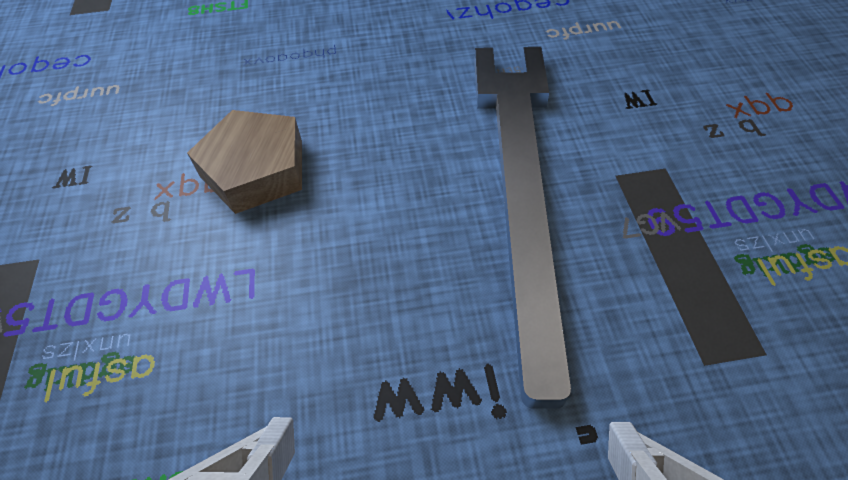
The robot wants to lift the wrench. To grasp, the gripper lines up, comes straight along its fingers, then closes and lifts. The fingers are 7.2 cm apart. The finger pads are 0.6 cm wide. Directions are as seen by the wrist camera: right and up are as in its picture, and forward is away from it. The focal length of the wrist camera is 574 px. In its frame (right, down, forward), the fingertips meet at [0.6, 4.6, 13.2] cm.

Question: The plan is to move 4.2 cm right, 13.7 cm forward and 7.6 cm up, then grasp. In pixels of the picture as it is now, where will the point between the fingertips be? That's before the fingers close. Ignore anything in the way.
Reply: [526, 175]

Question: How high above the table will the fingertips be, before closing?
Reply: 0.7 cm

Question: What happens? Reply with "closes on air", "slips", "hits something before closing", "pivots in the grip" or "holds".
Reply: holds

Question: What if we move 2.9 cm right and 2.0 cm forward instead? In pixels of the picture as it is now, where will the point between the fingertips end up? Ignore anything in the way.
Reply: [557, 410]
